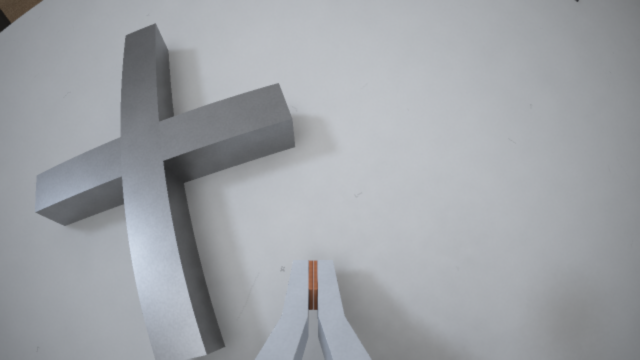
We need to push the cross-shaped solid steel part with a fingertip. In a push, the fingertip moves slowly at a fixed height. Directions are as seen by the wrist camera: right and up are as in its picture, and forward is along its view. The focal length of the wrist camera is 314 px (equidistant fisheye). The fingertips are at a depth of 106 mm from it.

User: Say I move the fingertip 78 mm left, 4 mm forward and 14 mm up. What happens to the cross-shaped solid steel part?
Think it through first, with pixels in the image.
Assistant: The push goes from (313, 271) to (123, 223).
In the image, it goes mostly left.
The center of mass is at (152, 160). Projected to the push's height, it's at (149, 157).
The push's line passes below the center of mass.
Pushing left, below the center of mass, turns it clockwise.
Answer: It slides, and turns clockwise by about 25° (seen from above).

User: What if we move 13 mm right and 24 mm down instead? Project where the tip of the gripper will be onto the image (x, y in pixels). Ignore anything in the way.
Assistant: (350, 330)
